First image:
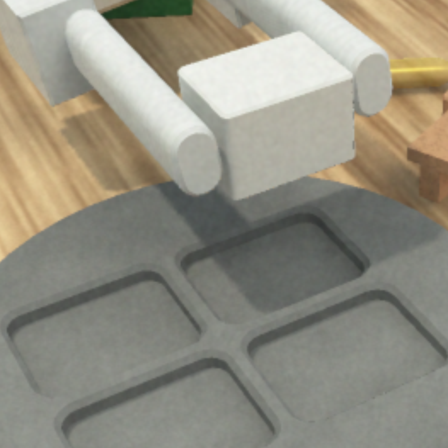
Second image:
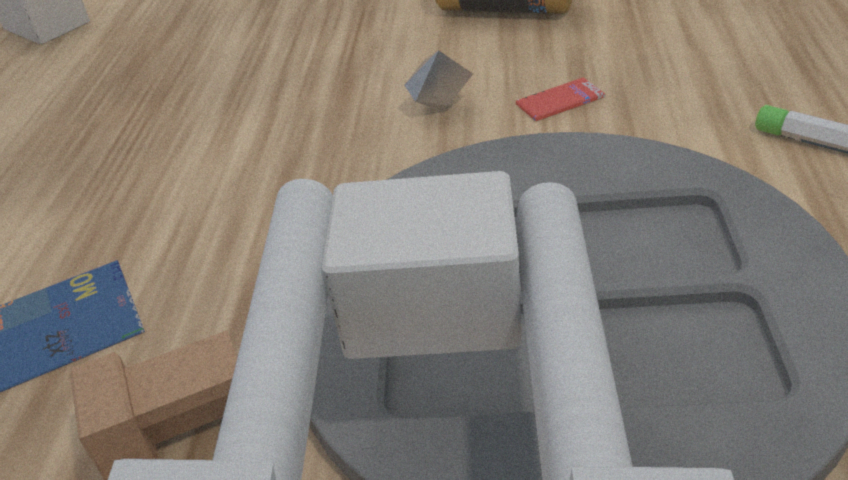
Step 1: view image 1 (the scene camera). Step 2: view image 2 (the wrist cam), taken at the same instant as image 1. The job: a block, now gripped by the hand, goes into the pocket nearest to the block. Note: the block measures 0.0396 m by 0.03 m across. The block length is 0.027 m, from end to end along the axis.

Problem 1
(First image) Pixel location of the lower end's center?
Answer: (272, 156)
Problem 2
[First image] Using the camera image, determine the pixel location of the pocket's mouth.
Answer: (271, 261)
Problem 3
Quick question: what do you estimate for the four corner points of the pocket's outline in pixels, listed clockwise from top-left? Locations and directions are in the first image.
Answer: (173, 254), (310, 204), (372, 268), (228, 325)
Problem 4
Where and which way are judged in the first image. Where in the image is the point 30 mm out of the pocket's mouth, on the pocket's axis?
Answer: (263, 178)
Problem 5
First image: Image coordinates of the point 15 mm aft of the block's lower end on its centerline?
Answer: (268, 110)
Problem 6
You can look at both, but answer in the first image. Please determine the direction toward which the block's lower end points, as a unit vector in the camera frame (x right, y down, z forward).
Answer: [0.01, 0.70, 0.72]
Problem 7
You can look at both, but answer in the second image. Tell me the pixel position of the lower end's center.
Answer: (432, 308)
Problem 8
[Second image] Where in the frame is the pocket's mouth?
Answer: (474, 353)
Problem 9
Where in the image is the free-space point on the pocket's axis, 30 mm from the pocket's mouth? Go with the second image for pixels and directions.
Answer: (466, 269)
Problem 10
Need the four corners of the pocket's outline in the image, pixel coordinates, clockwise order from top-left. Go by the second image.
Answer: (389, 307), (557, 297), (573, 405), (381, 415)
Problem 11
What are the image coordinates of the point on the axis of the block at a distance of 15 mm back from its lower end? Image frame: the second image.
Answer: (425, 260)
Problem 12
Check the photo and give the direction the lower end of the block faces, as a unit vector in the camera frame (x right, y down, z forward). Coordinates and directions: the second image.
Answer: [0.10, 0.76, 0.64]
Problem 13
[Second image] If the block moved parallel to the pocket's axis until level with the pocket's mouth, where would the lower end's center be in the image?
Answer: (443, 386)
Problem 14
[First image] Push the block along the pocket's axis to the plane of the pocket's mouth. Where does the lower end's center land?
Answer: (279, 233)
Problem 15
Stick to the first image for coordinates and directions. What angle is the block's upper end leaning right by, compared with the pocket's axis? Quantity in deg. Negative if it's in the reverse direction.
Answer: 0
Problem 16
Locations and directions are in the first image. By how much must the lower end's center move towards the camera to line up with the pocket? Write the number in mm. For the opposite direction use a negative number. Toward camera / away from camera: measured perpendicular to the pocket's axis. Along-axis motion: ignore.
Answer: 13.1
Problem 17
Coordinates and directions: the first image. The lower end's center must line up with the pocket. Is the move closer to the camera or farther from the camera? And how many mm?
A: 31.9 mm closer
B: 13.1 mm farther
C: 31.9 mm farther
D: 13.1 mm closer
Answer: D
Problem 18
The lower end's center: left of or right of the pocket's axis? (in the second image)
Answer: left
